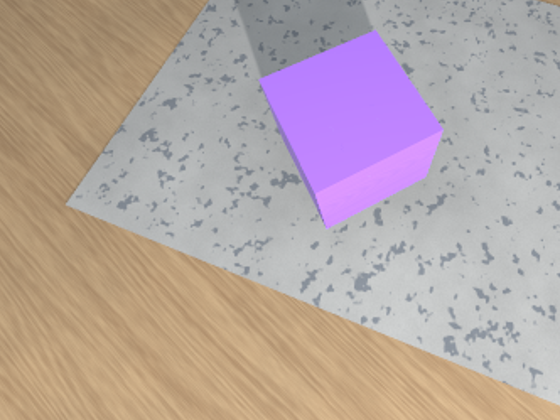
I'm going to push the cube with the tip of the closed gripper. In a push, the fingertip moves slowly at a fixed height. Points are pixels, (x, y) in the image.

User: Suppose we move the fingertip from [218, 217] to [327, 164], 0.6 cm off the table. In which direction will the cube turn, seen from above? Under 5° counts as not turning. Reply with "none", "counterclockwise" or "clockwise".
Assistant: none
